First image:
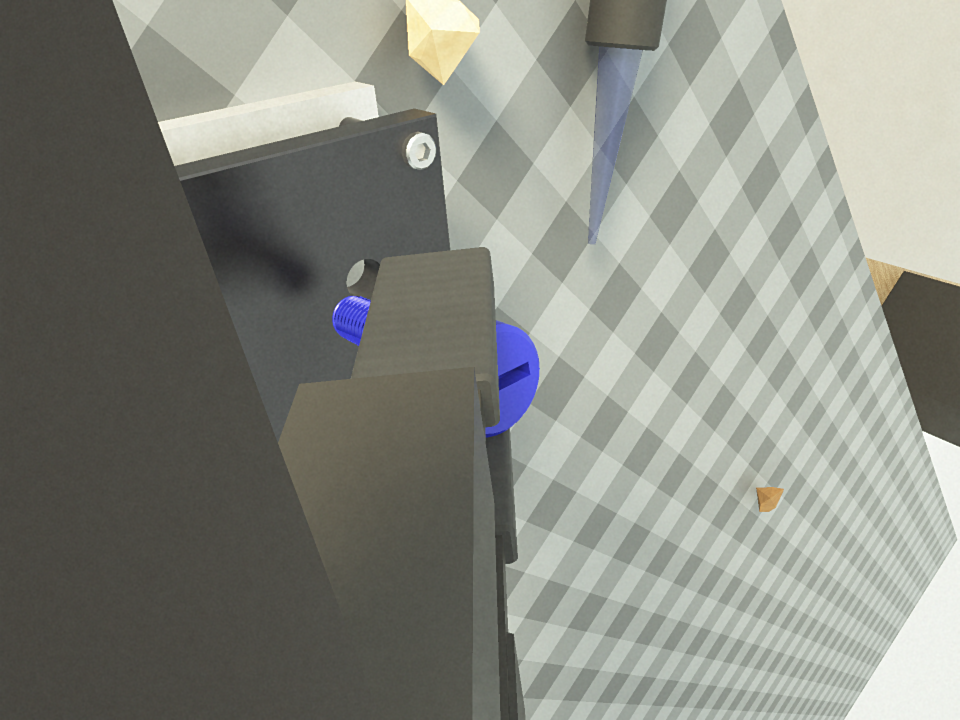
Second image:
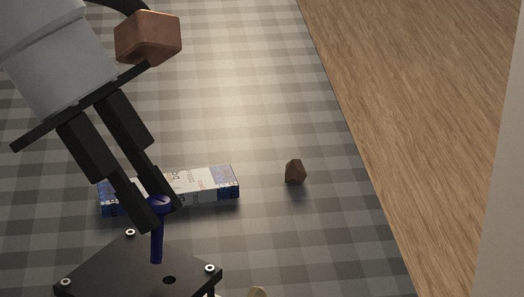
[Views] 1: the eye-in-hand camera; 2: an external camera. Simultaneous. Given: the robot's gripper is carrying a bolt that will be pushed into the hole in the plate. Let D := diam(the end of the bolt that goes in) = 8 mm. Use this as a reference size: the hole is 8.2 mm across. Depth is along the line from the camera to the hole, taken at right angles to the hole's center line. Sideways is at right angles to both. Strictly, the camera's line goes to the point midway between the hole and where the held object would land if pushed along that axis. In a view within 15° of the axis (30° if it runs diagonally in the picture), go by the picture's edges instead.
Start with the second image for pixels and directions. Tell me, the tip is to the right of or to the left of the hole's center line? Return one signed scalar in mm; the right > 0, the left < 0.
-7

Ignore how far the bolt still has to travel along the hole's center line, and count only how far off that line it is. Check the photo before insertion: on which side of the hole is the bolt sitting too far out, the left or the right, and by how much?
The left, 7 mm

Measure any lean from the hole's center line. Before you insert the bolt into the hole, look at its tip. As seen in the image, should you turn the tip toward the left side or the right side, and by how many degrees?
The right side, 6 degrees

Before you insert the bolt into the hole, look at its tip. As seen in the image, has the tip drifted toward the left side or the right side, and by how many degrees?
The left side, 6 degrees

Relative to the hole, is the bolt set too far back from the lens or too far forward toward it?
Too far back from the lens, 6 mm.

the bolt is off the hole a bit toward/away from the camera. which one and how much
away, 6 mm

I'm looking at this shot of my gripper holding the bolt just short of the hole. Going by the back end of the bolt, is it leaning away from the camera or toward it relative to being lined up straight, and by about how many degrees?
Away from the camera, 7°

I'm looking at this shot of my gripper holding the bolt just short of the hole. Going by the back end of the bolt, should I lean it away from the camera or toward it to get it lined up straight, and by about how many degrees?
Toward the camera, 7°
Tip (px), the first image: x=352, y=317
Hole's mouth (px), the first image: x=365, y=279
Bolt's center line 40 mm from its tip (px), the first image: x=487, y=378
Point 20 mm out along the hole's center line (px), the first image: x=423, y=314
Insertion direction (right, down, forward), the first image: [-0.62, -0.38, 0.69]
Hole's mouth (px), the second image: x=169, y=280
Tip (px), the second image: x=156, y=261
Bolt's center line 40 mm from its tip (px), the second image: x=158, y=203
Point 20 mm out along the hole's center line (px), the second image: x=167, y=254
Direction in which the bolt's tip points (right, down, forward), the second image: [-0.08, 0.91, 0.40]
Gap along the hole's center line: 11 mm
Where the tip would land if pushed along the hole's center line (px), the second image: x=157, y=275
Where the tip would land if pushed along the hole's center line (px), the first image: x=324, y=297
